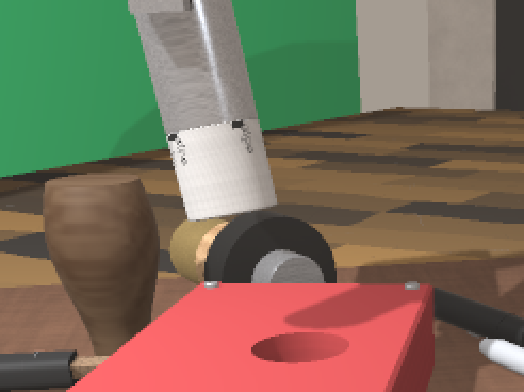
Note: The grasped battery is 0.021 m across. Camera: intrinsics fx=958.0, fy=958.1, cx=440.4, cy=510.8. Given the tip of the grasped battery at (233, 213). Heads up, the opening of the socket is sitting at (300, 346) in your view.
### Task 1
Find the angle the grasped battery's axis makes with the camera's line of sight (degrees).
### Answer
88

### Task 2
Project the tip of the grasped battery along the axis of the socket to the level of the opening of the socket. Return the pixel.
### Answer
(248, 340)

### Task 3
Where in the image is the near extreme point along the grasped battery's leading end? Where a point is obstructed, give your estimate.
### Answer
(231, 215)

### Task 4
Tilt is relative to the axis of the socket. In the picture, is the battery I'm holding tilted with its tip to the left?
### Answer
No

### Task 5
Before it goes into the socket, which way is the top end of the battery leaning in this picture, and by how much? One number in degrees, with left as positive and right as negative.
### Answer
8°

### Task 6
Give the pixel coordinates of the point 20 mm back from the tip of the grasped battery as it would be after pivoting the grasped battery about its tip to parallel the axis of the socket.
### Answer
(223, 121)

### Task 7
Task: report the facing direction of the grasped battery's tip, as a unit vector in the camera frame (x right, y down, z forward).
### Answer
[0.18, 0.92, 0.35]

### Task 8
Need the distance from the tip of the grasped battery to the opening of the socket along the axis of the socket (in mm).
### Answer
31

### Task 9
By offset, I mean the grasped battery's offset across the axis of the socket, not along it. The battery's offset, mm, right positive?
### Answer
-12 mm

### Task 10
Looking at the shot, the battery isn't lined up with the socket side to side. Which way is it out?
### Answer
Left

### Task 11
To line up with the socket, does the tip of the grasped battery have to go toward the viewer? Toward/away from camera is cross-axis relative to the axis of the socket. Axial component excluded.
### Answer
yes

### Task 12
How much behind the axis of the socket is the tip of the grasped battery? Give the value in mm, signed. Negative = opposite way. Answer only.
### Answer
+8

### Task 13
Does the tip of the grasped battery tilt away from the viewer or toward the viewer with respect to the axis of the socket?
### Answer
toward

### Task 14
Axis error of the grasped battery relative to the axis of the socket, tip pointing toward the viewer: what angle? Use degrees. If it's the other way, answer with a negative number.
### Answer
+8
